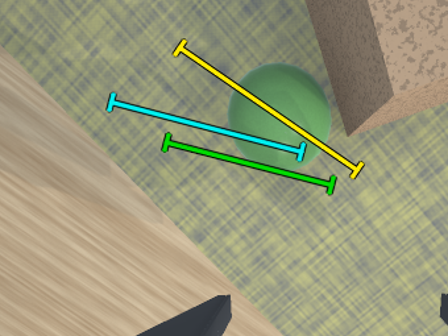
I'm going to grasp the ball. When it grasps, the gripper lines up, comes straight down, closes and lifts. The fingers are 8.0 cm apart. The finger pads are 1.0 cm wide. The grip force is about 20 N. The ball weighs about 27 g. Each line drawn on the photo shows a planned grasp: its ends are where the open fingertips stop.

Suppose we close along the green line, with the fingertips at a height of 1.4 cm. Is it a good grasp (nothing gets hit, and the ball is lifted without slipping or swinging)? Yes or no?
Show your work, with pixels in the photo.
Open fingertips: (166, 142) and (331, 185)
Way in: clear.
The fingers overlap it by 2.2 cm from their tips.
They only catch its edge, so the first finger pushes it aside.
Answer: No
